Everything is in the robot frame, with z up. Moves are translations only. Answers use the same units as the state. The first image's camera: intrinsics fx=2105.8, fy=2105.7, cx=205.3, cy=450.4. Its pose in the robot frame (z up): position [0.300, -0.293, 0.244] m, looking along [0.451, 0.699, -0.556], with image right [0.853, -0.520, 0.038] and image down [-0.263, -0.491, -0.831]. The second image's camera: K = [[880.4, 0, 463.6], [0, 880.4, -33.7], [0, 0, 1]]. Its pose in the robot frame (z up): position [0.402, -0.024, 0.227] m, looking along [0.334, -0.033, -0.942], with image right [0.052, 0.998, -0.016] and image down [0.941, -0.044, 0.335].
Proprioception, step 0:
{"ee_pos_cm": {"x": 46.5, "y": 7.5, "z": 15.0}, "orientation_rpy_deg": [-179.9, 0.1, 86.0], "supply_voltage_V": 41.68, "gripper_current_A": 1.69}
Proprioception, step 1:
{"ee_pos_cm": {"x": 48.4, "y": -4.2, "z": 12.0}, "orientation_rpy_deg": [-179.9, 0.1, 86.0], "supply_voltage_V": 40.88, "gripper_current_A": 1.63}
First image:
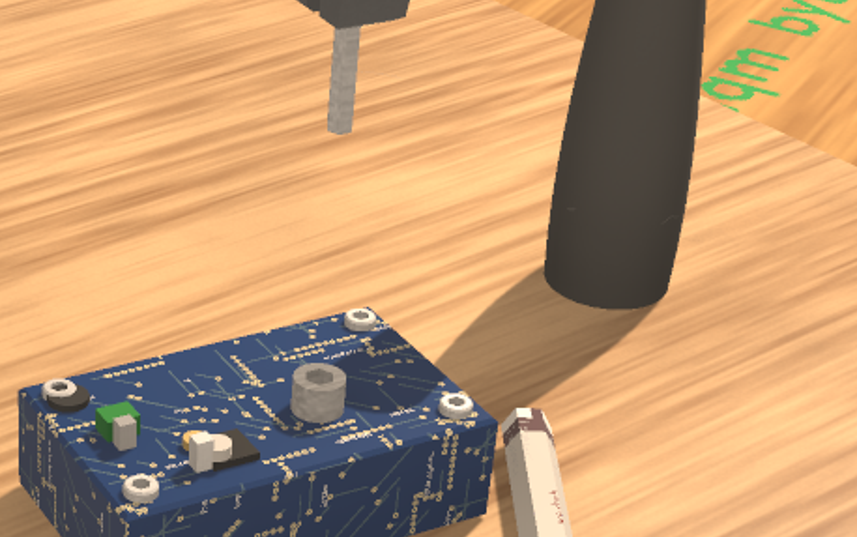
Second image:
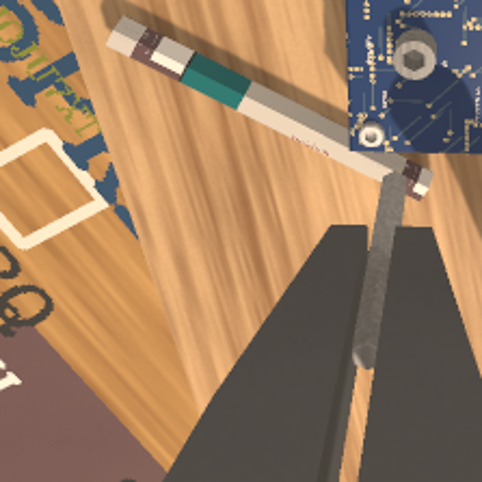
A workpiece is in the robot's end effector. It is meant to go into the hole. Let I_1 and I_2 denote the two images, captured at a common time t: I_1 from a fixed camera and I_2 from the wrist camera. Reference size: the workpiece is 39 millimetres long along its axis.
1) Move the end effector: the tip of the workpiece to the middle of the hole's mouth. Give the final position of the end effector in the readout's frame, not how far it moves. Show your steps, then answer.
Now at {"x": 48.4, "y": -4.2, "z": 12.0}
Move by {"x": 0.0, "y": 0.0, "z": -4.7}
x: 48.4 + 0.0 = 48.4
y: -4.2 + 0.0 = -4.2
z: 12.0 - 4.7 = 7.3
Answer: {"x": 48.4, "y": -4.2, "z": 7.3}
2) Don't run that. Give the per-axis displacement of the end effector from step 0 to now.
{"x": 1.9, "y": -11.7, "z": -3.0}
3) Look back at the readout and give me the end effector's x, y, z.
{"x": 48.4, "y": -4.2, "z": 12.0}
